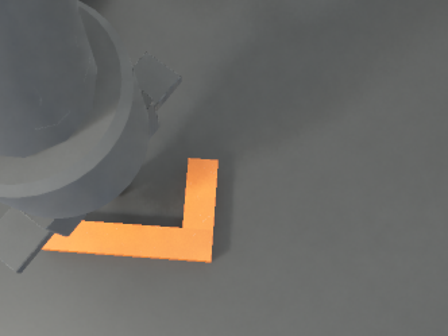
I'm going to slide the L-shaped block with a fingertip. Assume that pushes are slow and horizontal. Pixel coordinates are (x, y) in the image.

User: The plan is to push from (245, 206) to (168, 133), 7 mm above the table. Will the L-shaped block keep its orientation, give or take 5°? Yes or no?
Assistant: No
